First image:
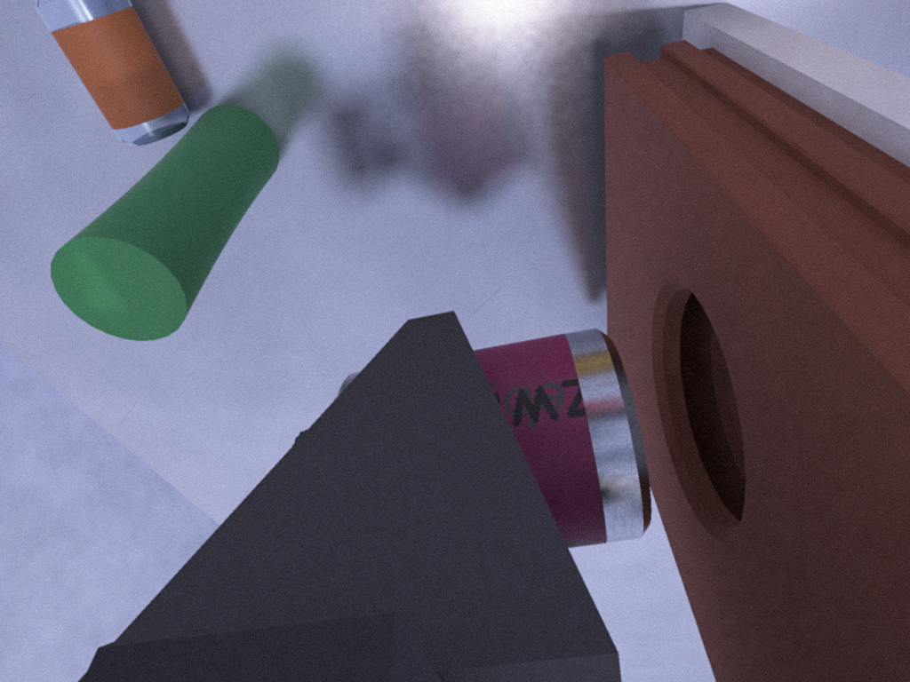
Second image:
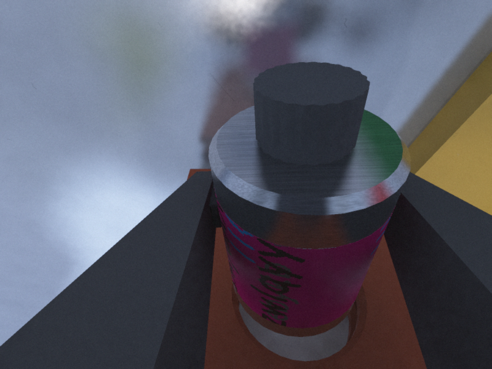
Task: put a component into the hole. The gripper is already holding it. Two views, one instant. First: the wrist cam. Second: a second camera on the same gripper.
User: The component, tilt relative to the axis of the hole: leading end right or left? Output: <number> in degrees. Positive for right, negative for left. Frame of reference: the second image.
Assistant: 3
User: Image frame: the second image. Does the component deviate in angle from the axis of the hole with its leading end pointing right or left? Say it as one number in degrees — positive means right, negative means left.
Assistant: 3
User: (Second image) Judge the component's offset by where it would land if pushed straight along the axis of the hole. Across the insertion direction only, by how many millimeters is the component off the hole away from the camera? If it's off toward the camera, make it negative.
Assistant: -1.7 mm
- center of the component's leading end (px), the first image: [624, 427]
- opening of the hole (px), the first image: [688, 406]
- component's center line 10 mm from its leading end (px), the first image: [575, 435]
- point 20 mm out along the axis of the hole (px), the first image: [587, 419]
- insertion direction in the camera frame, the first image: [0.98, -0.15, -0.11]
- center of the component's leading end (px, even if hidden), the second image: [292, 273]
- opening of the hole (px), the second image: [297, 288]
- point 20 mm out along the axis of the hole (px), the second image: [303, 259]
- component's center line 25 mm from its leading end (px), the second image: [296, 228]
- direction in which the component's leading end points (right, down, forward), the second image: [0.06, 0.76, 0.65]
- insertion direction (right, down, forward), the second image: [0.01, 0.76, 0.65]
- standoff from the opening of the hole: 12.7 mm
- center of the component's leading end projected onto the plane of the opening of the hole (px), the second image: [289, 290]
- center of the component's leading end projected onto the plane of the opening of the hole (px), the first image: [688, 419]
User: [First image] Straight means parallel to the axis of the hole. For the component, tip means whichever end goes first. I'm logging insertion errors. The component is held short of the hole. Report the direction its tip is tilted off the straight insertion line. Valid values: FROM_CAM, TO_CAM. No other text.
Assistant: TO_CAM
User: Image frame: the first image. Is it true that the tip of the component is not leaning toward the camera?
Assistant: No
